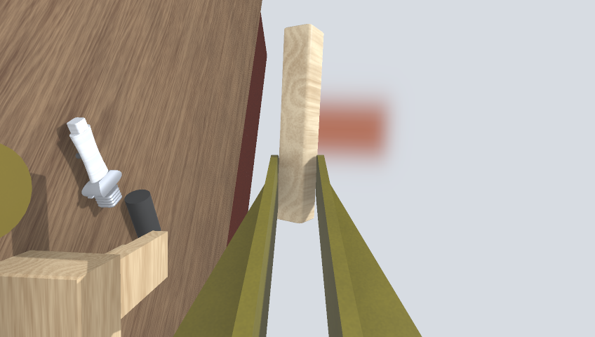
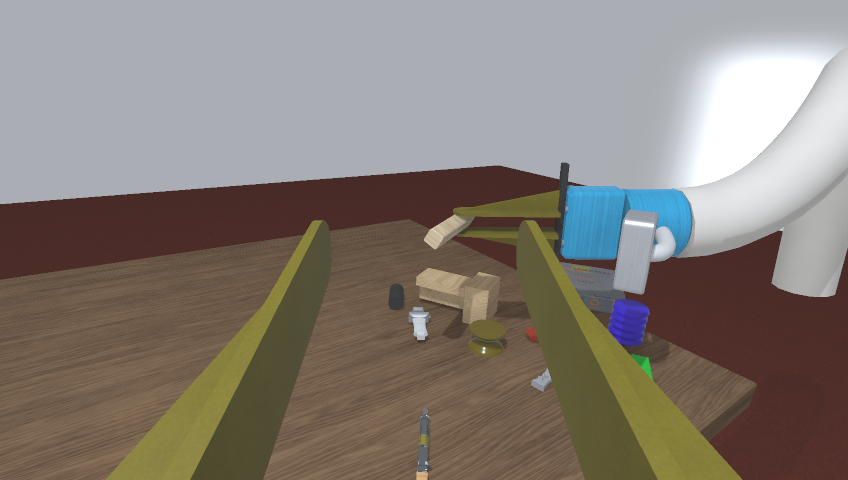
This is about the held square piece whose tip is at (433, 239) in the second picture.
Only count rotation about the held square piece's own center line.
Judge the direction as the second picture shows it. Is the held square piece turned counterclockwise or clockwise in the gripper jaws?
Clockwise
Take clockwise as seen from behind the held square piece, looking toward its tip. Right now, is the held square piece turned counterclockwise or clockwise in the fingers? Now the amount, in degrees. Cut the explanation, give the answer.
31° counterclockwise
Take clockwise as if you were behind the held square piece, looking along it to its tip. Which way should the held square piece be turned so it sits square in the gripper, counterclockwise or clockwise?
Clockwise
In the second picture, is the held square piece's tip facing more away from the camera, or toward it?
Toward
